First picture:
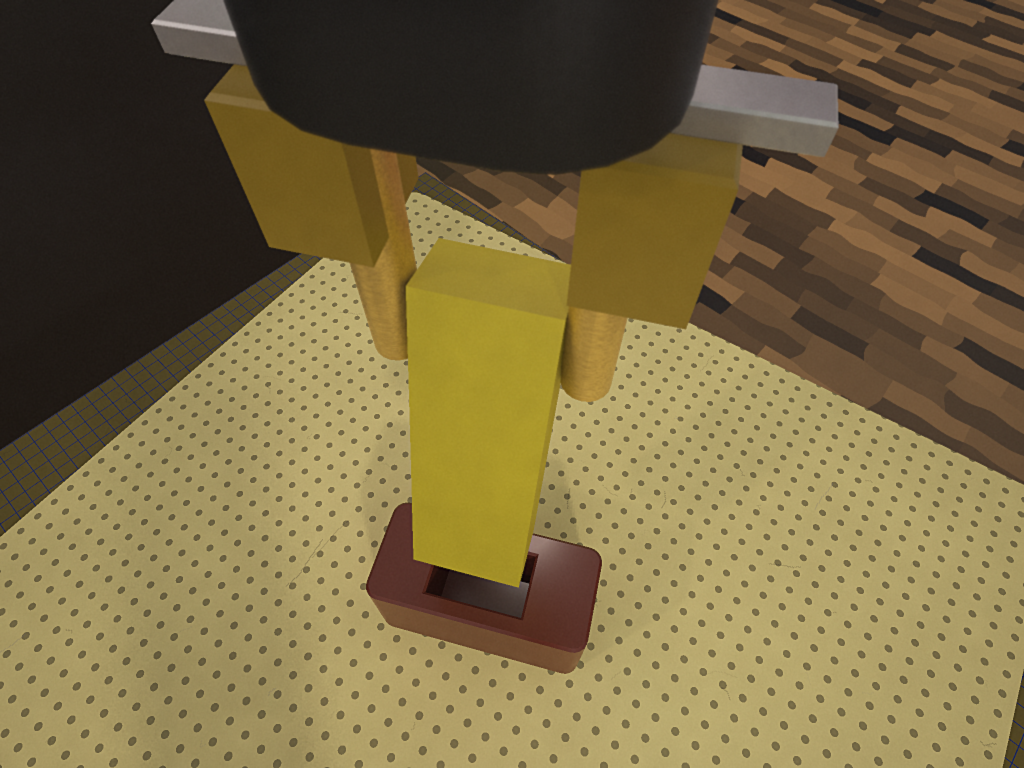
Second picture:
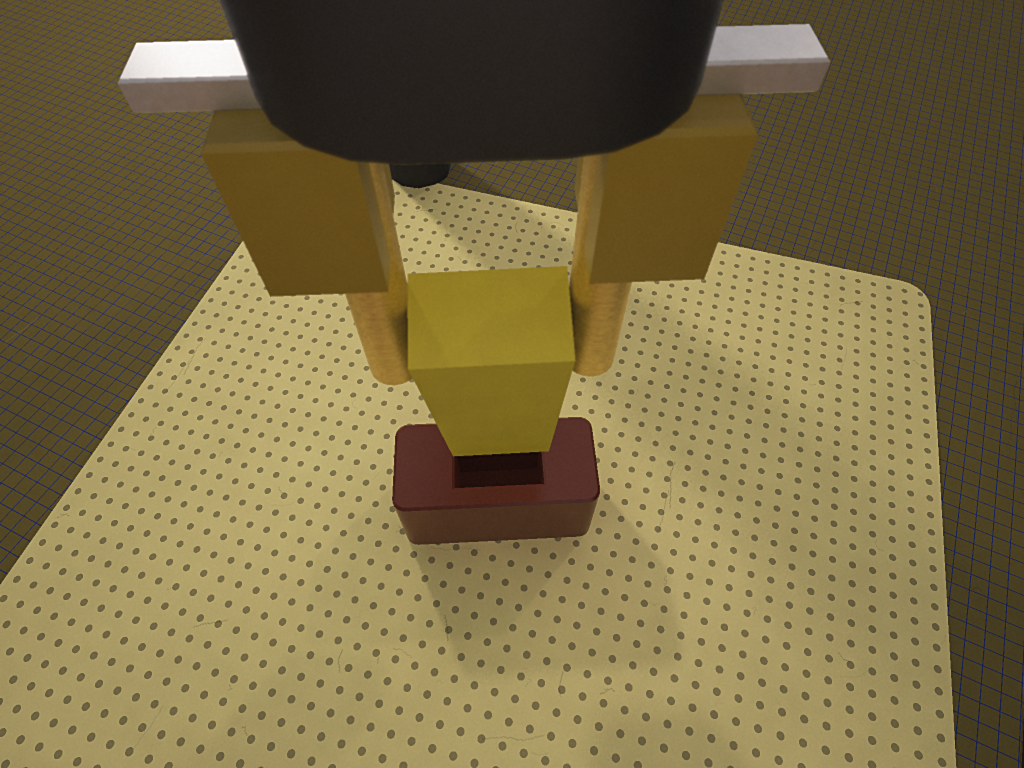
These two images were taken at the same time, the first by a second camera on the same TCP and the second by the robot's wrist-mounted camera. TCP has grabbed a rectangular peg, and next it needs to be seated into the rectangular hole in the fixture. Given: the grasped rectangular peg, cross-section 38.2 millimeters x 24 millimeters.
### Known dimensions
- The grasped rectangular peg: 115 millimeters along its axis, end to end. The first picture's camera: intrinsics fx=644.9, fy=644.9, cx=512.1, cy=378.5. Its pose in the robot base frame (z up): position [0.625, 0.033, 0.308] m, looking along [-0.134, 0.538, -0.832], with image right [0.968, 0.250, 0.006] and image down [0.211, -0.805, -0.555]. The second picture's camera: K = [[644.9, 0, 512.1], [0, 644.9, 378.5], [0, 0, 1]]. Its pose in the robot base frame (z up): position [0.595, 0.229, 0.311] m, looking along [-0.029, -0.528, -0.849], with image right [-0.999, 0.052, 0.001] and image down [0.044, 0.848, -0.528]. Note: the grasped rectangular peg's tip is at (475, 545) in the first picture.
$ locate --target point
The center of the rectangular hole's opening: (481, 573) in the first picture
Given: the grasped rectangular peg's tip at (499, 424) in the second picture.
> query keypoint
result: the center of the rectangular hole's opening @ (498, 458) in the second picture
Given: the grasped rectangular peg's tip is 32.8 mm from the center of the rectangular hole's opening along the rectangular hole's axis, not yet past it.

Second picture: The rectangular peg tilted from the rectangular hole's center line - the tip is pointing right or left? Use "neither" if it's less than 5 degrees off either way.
neither
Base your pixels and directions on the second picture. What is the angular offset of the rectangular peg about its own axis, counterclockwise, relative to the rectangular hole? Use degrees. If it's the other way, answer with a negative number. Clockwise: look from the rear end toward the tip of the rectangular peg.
0
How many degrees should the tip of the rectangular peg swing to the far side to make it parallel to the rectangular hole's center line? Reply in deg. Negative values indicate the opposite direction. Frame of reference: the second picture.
-15
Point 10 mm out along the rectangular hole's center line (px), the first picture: (480, 565)
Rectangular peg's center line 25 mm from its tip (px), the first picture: (478, 502)
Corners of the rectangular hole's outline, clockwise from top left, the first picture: (444, 532), (535, 555), (521, 617), (425, 591)
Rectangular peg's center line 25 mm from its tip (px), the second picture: (498, 409)
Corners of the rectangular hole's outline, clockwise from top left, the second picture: (454, 435), (540, 431), (544, 482), (454, 487)
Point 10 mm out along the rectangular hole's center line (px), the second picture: (497, 449)
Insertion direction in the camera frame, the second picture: [0.00, 0.53, 0.85]
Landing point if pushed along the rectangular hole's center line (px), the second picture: (500, 458)
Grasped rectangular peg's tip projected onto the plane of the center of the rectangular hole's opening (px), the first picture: (478, 572)
